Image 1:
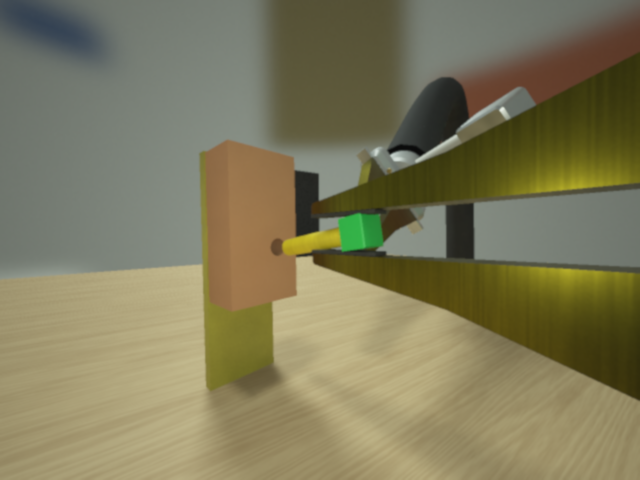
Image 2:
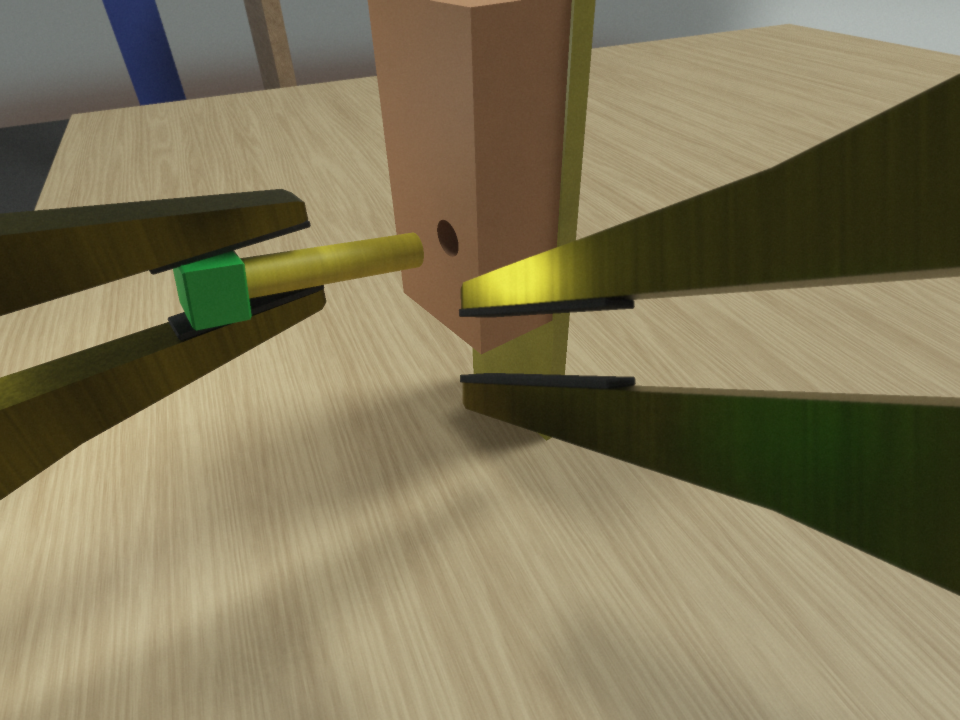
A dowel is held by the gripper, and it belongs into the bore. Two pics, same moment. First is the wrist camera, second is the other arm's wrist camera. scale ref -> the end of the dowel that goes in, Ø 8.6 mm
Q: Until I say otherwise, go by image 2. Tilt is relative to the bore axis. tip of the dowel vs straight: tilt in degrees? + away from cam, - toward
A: +2°
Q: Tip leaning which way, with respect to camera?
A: Away from the camera.
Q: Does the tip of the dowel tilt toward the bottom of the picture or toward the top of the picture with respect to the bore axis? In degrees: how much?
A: down, 9°
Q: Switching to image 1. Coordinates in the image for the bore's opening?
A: [277, 247]
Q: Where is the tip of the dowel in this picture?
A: [289, 247]
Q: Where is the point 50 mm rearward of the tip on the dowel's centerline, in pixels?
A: [364, 232]
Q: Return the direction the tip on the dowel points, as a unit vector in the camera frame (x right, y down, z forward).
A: [-0.67, 0.14, 0.72]
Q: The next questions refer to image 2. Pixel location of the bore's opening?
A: [447, 238]
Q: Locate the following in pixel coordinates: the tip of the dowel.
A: [415, 250]
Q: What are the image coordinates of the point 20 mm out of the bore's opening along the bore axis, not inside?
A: [379, 262]
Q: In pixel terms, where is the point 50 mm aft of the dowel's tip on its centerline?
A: [201, 285]
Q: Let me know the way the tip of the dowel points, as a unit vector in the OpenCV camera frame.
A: [0.82, -0.24, 0.51]
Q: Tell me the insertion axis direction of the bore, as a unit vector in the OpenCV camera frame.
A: [0.80, -0.39, 0.46]
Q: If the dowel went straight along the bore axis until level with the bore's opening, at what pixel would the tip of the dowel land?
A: [447, 238]
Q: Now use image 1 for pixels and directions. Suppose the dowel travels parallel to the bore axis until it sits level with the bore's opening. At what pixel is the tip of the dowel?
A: [277, 247]
